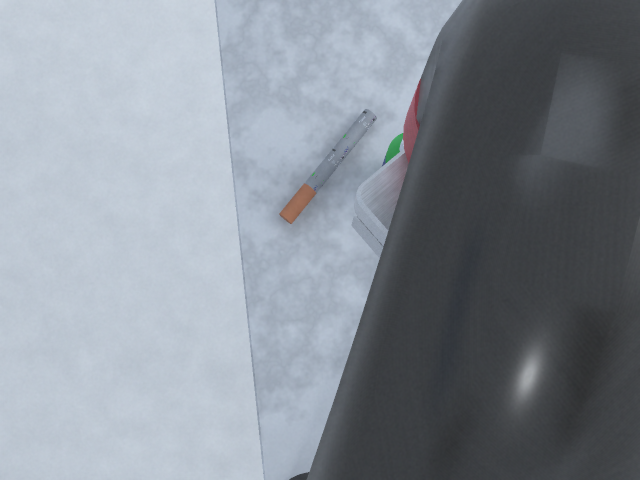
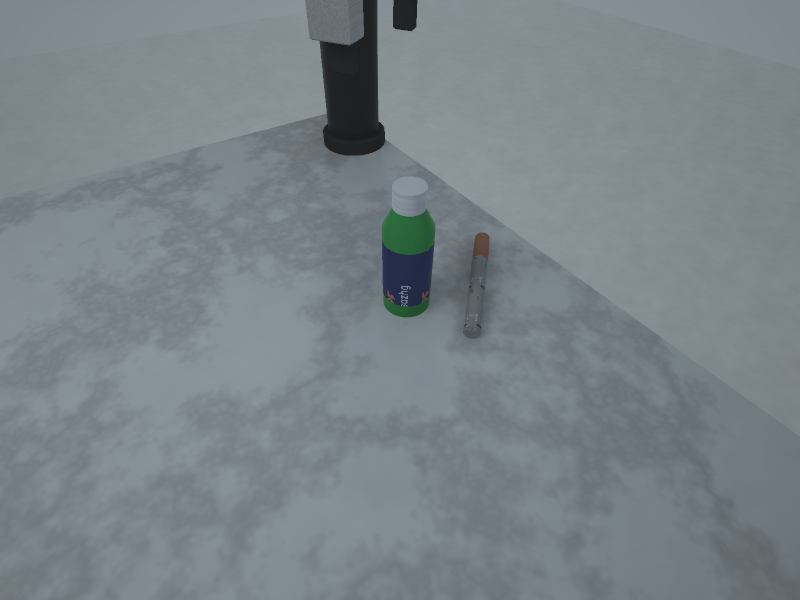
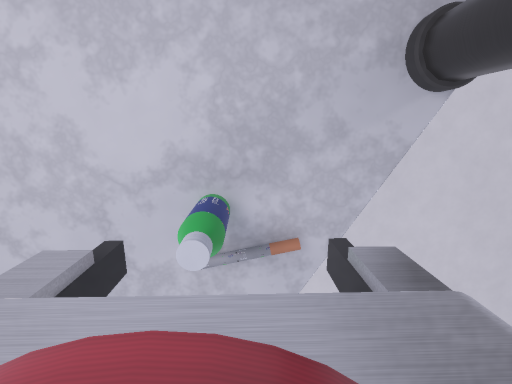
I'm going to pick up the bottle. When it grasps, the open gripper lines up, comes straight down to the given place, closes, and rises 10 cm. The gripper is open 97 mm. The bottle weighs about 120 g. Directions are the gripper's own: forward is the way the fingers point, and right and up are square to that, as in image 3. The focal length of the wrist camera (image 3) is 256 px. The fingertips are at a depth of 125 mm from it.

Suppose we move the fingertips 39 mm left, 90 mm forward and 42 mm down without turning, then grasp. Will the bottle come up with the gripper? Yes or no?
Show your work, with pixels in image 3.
Open fingertips: [135, 252] and [248, 250]
Their height above the table: 120 mm
Way in: clear.
The fingers overlap it by 8 mm from their tips.
Width at the pads: 27 mm
Once gripped, the pads press on it head-on.
Weight: about 120 g
Center of mass: [206, 225], 0 mm horizontally from the middle of where it's gripped
The pads can hold that.
Answer: Yes
